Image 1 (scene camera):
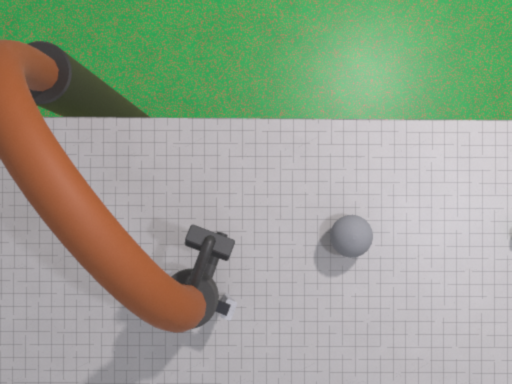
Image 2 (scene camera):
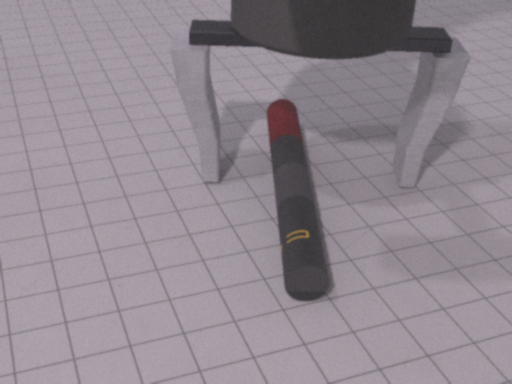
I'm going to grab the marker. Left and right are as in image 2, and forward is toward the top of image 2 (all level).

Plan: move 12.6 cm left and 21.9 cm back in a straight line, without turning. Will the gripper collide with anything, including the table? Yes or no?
Yes
